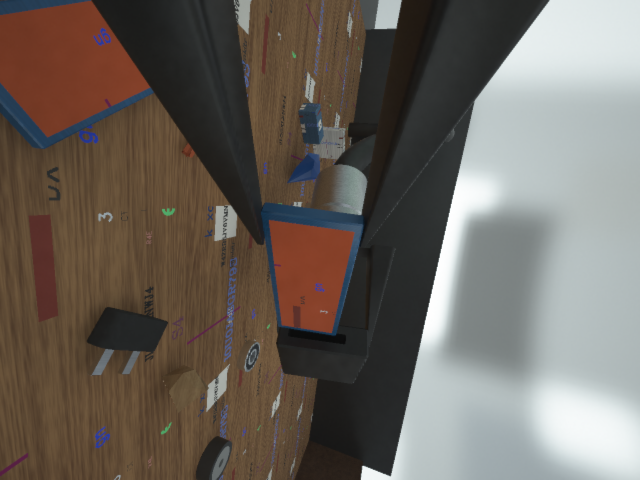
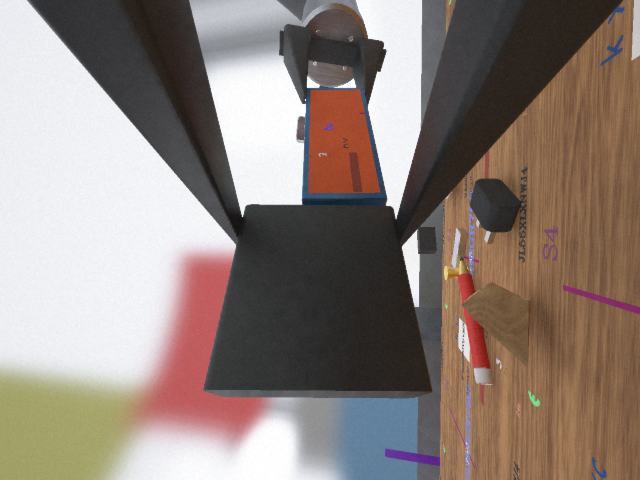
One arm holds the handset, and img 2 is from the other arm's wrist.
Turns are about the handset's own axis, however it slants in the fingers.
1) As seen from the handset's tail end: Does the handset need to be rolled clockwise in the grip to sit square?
no

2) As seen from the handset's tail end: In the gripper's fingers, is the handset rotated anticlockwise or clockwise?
clockwise

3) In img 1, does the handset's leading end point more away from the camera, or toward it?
away

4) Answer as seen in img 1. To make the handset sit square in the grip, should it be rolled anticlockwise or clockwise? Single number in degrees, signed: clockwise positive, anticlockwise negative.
-8

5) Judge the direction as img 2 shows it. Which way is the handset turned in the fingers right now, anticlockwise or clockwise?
anticlockwise
